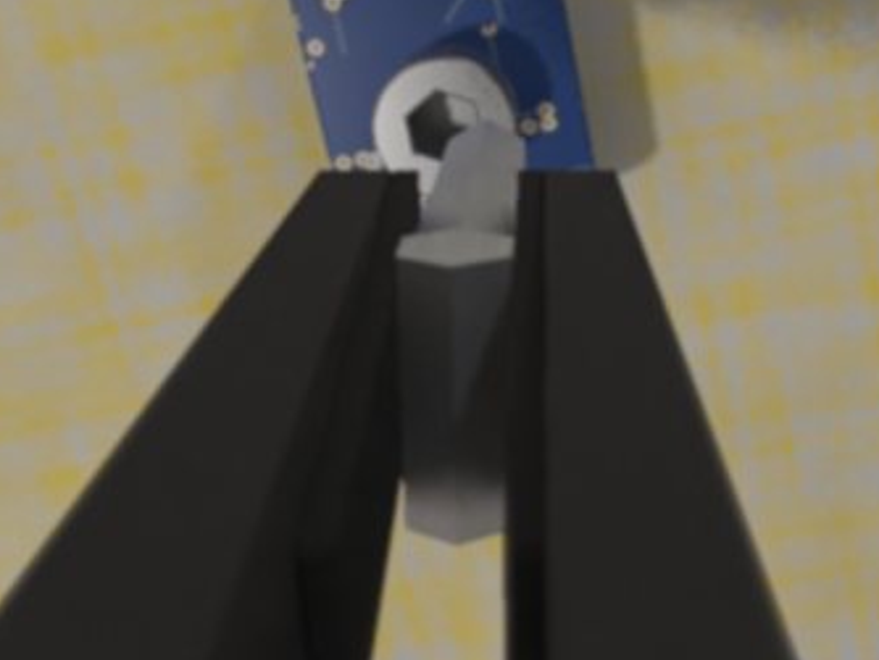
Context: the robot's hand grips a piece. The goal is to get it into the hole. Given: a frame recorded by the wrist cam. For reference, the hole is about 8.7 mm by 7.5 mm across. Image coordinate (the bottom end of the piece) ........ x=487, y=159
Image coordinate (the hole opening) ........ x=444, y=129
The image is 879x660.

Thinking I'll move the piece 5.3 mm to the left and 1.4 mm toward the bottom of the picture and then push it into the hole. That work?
No. Turn the piece 11° anticlockwise, as seen from its rear end. Then make that move, and guide it straight in.
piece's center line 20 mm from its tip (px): x=475, y=216
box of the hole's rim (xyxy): [408, 93, 480, 165]
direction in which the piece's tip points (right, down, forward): [0.01, -0.28, 0.96]
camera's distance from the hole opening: 14.0 cm
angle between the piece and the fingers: 10°

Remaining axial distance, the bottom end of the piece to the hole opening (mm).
Unclear from nearly end-on: roughly 15 to 30 mm. A side view would settle it.
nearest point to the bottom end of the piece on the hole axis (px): x=431, y=173
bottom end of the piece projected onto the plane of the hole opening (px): x=492, y=117
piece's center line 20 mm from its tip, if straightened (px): x=481, y=214
